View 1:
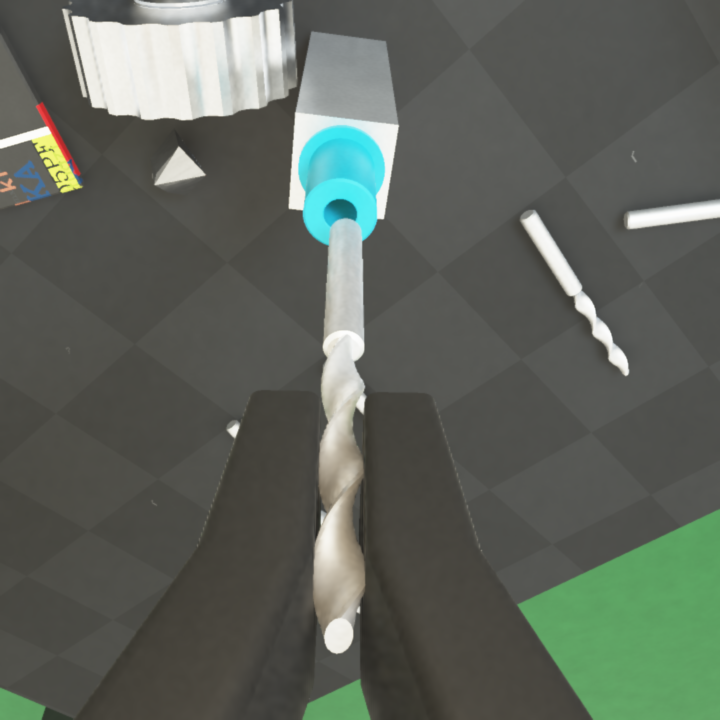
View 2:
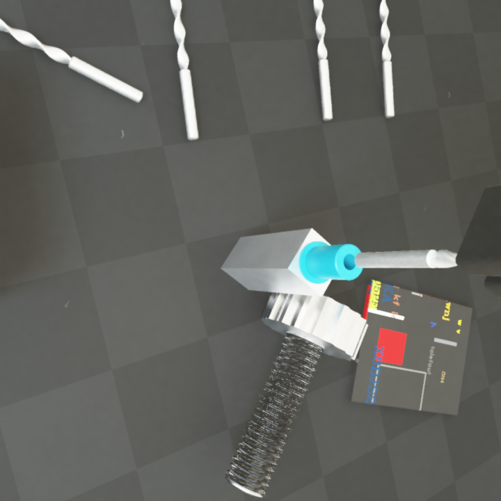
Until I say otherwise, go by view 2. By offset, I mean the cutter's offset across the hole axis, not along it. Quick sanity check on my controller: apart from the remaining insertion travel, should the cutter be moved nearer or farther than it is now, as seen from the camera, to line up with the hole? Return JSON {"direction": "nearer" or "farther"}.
{"direction": "farther"}
